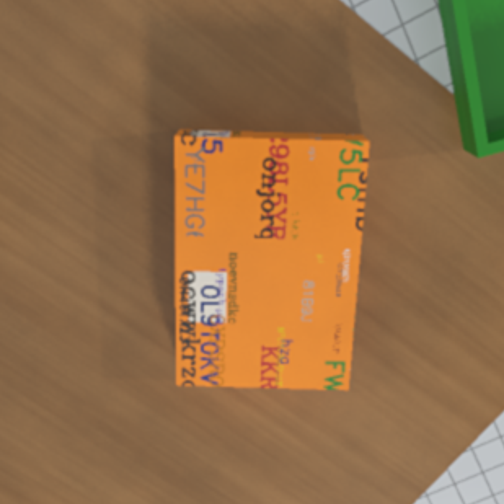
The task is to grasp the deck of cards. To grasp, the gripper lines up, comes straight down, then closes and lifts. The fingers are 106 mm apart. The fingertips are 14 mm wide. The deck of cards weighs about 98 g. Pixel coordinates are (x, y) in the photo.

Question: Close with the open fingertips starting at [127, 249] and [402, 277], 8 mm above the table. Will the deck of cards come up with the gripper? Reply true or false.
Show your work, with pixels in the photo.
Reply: Way in: clear.
The fingers overlap it by 11 mm from their tips.
Width at the pads: 68 mm
Once gripped, the pads press on it about 5° from head-on.
Weight: about 98 g
Center of mass: [266, 263], 1 mm horizontally from the middle of where it's gripped
The pads can hold that.
Answer: true
